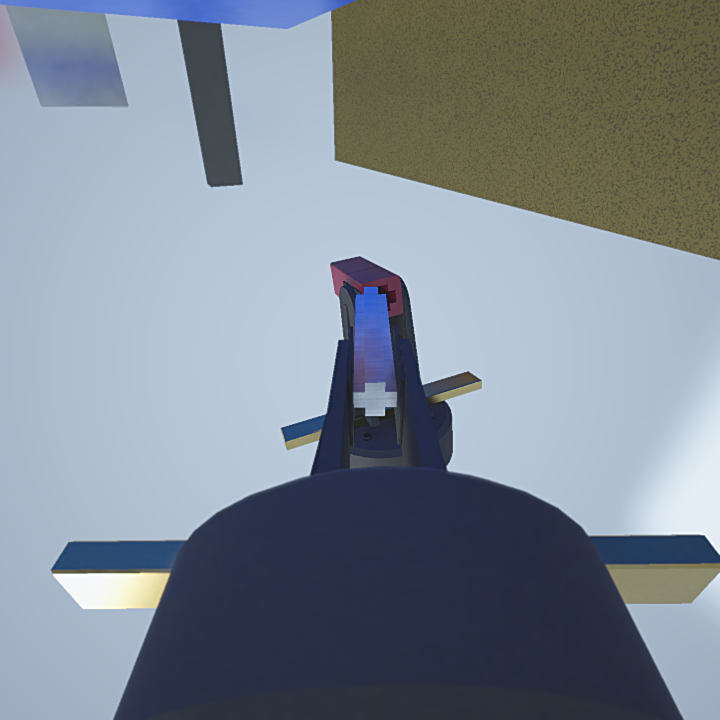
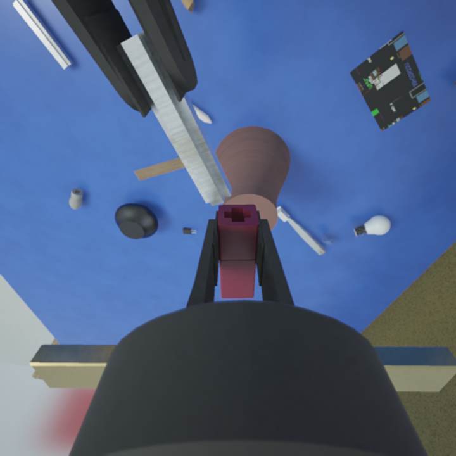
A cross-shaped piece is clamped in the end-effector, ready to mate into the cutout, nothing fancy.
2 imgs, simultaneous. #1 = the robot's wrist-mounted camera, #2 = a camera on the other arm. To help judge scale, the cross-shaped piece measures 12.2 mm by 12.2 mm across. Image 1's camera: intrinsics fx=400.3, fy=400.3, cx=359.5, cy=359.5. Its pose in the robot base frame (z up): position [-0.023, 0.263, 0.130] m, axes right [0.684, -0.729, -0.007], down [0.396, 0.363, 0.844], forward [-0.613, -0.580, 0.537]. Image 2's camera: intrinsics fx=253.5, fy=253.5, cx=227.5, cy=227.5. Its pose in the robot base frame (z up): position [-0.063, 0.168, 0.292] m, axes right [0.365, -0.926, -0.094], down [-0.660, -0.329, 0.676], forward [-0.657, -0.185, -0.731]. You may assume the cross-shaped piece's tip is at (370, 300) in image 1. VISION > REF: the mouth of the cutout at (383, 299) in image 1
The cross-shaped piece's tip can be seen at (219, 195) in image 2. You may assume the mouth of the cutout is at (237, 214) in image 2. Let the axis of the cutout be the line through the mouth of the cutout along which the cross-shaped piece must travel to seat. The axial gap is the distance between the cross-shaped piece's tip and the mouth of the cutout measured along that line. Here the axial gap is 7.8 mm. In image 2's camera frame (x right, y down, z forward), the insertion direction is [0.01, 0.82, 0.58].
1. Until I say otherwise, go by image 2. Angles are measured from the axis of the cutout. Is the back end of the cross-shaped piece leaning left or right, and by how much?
Left, 21°
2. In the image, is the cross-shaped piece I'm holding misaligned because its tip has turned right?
Yes
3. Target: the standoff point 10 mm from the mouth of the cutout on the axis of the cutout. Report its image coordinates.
(238, 195)
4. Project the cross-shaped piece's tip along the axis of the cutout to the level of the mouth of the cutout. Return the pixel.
(219, 210)
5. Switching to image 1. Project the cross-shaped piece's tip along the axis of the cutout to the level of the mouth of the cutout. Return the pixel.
(364, 295)
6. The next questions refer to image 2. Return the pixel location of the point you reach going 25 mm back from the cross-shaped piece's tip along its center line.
(193, 147)
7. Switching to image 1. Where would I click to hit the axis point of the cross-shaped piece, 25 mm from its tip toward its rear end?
(372, 331)
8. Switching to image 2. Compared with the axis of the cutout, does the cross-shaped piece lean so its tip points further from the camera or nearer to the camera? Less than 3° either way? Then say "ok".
further
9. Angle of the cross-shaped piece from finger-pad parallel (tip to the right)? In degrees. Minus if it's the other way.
0
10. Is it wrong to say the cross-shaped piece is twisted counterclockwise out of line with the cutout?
Yes
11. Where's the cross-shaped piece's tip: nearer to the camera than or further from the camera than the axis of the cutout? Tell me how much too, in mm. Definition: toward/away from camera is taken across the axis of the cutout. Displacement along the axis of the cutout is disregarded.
further, 3.6 mm
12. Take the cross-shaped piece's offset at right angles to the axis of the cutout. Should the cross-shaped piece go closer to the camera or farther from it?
Closer
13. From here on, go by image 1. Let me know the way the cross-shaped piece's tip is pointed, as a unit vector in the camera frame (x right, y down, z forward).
[0.00, -0.57, 0.82]
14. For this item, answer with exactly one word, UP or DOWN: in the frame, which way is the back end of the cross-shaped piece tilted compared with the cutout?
DOWN
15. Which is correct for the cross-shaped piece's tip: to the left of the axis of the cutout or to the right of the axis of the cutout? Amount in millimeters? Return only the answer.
left, 8.9 mm
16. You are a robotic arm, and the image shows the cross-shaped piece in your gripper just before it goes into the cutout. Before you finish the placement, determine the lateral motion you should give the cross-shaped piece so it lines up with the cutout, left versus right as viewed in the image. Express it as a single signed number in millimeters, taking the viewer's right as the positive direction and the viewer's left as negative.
+8.9 mm
